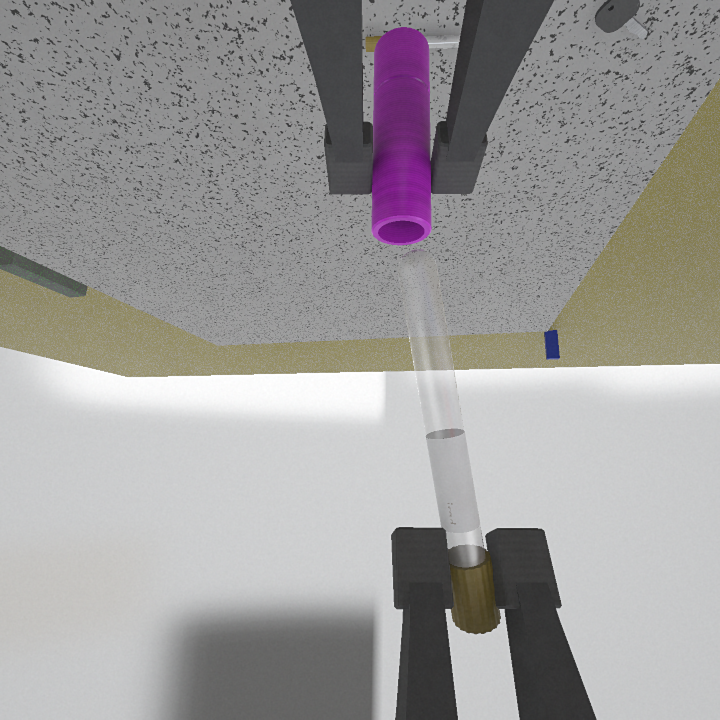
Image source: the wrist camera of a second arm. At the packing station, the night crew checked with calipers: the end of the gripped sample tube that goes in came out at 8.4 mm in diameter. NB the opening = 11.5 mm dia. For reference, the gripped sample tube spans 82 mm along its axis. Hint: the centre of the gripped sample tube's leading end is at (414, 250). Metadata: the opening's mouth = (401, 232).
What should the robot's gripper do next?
Tilt the gripped sample tube's rear end 10° left and 12° to the near side, pivoting on its tip. Move the gripped sample tube 2.9 mm left and 11.3 mm to the far side. Then guide it straight in.
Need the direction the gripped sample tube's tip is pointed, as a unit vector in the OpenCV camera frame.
[-0.17, -0.98, -0.02]
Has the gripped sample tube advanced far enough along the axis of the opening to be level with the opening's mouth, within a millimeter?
No
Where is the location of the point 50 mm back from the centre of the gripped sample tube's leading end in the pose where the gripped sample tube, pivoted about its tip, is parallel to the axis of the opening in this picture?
(415, 492)
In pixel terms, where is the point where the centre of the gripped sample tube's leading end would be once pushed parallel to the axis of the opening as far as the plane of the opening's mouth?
(413, 207)
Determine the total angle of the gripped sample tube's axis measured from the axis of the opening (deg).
16°
